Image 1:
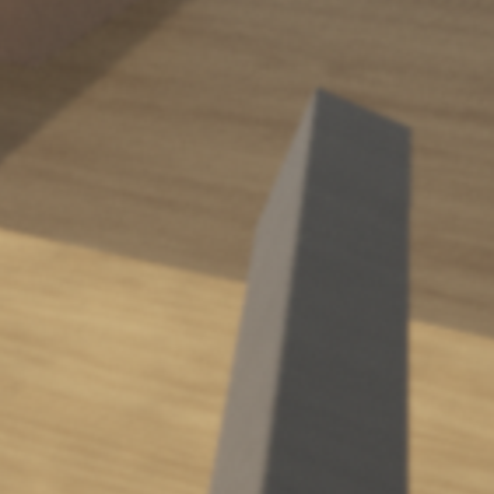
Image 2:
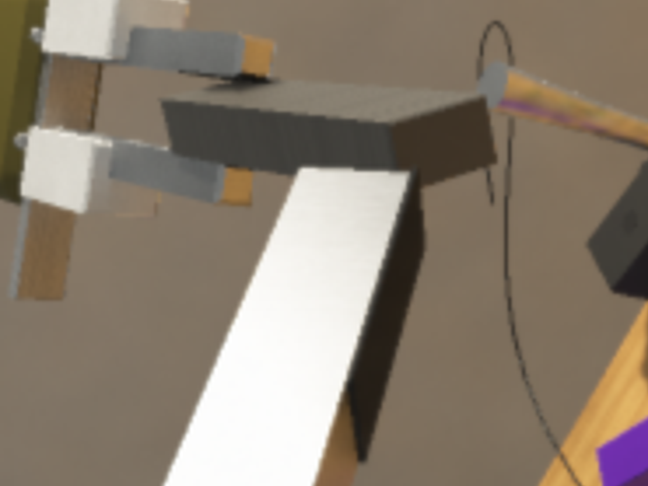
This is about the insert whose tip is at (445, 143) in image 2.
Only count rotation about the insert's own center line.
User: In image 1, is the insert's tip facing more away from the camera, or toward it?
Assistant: away

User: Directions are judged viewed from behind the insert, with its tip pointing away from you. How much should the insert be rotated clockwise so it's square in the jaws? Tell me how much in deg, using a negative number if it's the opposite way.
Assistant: -22

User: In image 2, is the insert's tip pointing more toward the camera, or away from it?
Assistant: toward
